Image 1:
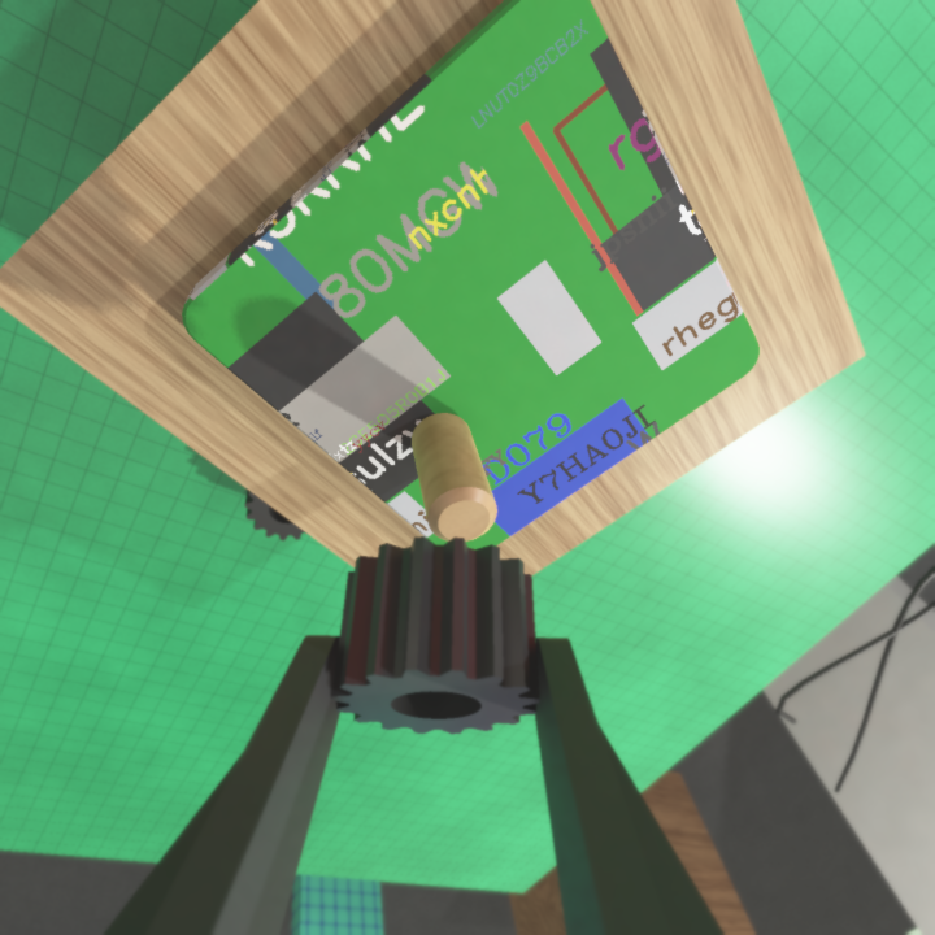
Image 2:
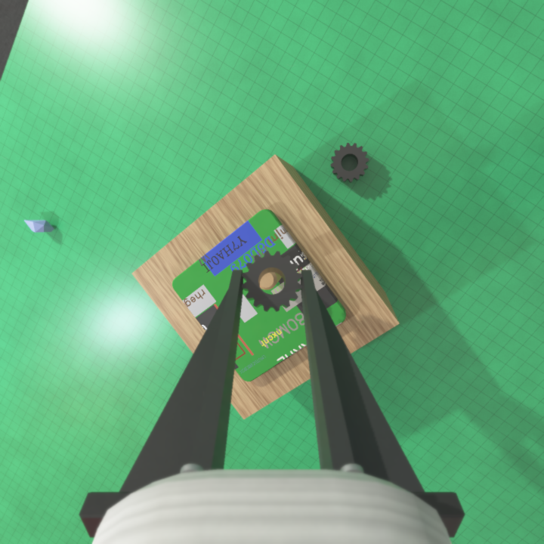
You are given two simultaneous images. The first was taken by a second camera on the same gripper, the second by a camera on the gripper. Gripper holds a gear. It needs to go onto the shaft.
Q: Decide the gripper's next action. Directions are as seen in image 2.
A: Tilt the gear's rear end 10.0° left and 18.0° down in the image, pivoting on its leading end. Shift the gear 0.6 cm left and 0.1 cm down in the image. Then slide it straight on.
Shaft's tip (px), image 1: (464, 521)
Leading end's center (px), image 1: (440, 583)
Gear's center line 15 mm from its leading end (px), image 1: (437, 675)
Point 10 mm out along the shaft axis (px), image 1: (474, 559)
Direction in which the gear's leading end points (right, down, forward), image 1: [0.01, -0.80, 0.60]
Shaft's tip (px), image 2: (265, 279)
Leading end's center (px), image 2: (272, 284)
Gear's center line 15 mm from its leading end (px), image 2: (272, 281)
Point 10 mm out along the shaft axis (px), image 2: (261, 283)
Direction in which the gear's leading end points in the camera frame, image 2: [0.00, 0.12, 0.99]
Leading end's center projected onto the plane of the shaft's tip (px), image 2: (276, 279)
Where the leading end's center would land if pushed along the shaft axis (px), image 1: (428, 527)
